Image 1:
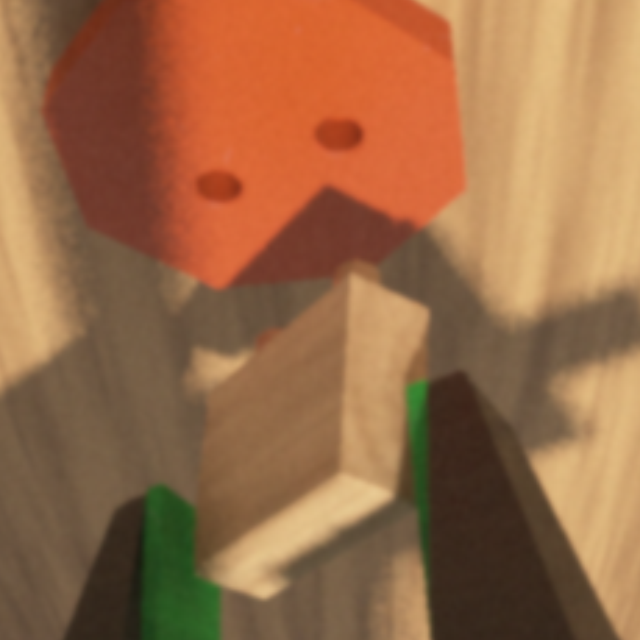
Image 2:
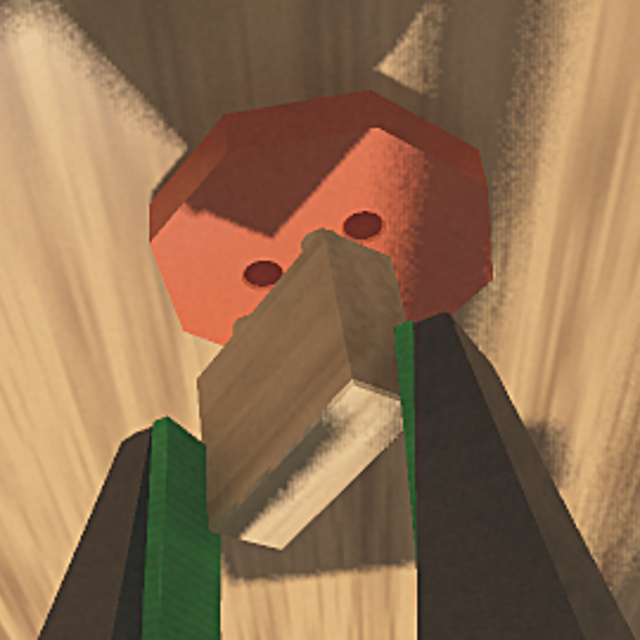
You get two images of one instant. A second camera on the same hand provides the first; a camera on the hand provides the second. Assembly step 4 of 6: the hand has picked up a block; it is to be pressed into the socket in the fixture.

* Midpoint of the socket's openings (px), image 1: (277, 163)
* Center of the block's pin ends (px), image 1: (315, 306)
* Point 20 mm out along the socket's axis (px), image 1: (269, 293)
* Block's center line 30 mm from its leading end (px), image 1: (299, 543)
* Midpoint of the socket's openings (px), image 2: (312, 252)
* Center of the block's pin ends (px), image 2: (284, 283)
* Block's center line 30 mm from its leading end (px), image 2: (314, 472)
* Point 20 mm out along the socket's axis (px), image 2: (326, 363)
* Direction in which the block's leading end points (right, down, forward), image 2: [-0.16, -0.73, 0.66]
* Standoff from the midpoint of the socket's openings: 14 mm
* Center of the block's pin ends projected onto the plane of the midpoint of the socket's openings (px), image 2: (277, 206)
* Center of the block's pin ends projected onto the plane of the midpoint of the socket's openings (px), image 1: (318, 219)
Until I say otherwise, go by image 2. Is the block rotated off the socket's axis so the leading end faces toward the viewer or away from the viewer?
Away
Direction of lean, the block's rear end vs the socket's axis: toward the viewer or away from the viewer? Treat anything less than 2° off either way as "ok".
Toward
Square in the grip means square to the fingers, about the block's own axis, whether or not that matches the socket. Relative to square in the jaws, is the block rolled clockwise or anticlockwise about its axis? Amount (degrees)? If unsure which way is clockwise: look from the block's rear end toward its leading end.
Anticlockwise, 25°
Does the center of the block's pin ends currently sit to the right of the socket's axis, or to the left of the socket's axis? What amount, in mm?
Left, 4 mm
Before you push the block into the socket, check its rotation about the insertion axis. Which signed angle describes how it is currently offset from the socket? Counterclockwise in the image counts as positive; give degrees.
+24°
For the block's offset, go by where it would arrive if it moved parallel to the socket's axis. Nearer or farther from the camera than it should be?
nearer
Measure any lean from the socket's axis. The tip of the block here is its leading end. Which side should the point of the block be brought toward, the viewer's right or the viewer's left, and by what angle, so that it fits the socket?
The viewer's right, 3°
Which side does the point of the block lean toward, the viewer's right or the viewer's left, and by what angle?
The viewer's left, 3°
